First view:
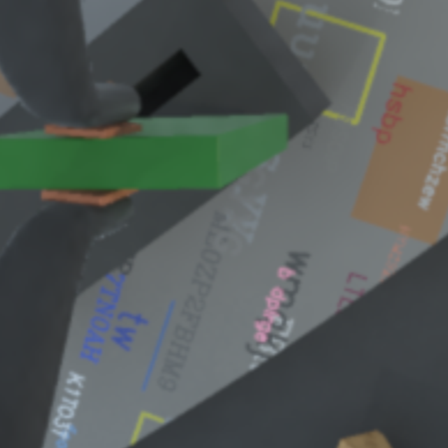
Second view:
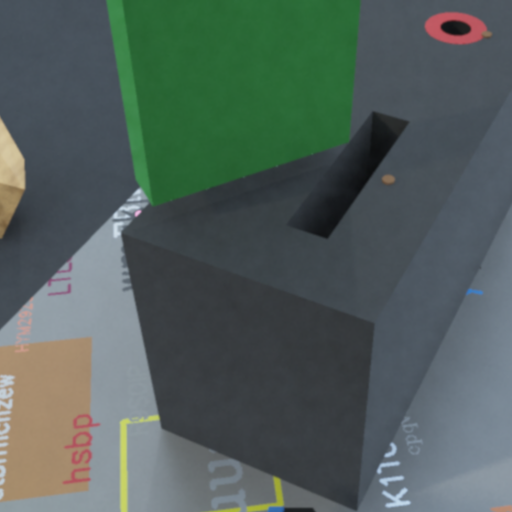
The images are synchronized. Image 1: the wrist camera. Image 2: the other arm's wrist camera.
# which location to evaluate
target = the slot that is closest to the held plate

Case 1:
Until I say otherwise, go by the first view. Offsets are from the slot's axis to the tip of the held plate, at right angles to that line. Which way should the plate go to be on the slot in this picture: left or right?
left
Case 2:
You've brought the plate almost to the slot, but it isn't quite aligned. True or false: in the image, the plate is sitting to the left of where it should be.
False
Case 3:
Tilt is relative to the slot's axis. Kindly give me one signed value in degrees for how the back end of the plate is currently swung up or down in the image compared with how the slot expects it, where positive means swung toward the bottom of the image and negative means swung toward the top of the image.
-3°
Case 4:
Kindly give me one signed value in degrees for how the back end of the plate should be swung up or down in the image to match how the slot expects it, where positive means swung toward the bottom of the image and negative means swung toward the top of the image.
+3°
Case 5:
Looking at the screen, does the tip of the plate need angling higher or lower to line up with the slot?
Higher
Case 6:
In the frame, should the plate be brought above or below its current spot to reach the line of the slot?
Above
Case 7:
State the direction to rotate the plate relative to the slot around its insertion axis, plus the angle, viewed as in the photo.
counterclockwise, 35°
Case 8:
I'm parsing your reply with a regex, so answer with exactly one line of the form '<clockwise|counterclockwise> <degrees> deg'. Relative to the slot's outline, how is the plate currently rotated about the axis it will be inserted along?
clockwise 35 deg
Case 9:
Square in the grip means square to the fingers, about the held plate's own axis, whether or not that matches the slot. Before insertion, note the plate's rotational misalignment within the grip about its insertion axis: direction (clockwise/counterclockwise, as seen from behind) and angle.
Counterclockwise, 5°
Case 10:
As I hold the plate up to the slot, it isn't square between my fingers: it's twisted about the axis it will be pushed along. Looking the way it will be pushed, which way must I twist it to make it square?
Clockwise
